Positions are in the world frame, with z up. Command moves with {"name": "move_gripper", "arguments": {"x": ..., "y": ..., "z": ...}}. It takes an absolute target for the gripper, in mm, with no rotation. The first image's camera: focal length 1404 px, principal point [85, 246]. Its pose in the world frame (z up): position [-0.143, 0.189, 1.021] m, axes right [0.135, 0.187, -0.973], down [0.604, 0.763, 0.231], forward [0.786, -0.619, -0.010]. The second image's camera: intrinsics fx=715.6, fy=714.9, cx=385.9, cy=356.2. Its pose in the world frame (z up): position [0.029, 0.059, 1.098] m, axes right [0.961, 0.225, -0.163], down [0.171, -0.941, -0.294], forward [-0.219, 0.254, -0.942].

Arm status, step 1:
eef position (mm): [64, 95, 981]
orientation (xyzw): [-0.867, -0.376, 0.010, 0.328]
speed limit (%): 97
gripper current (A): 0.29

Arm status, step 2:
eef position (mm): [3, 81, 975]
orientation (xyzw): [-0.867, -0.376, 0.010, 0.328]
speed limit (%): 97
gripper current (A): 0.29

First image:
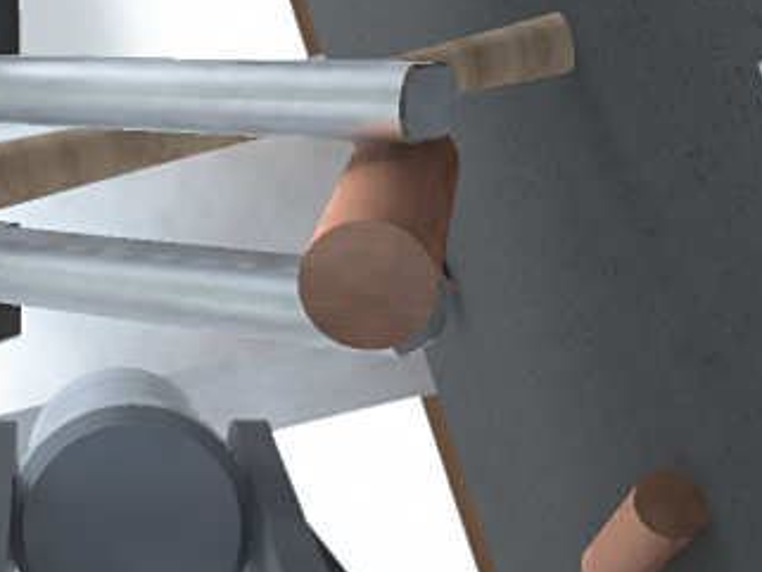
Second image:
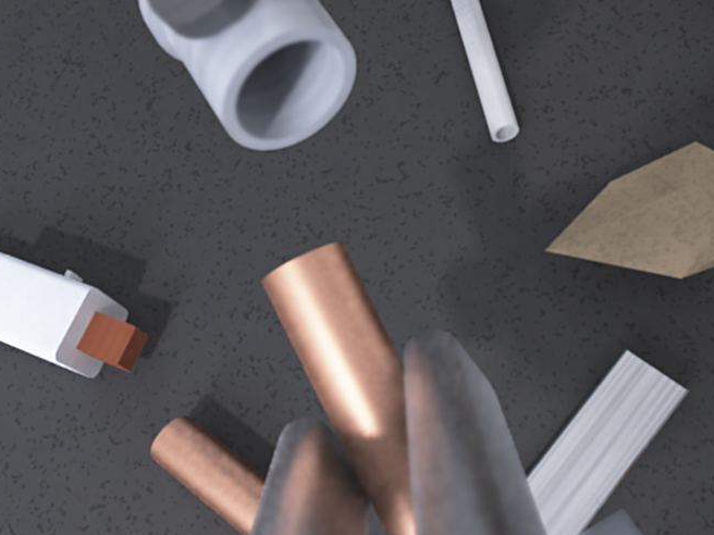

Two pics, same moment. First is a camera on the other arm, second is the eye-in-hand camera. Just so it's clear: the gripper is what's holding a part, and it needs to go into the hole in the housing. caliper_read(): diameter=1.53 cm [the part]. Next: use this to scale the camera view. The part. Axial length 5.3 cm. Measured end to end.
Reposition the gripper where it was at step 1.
{"name": "move_gripper", "arguments": {"x": 64, "y": 95, "z": 981}}

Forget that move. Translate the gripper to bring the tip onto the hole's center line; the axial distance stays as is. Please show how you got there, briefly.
Now at [3, 81, 975]
Move by [8, 7, 31]
x: 3 + 8 = 11
y: 81 + 7 = 88
z: 975 + 31 = 1006
=> {"name": "move_gripper", "arguments": {"x": 11, "y": 88, "z": 1006}}

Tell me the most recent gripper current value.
0.29 A
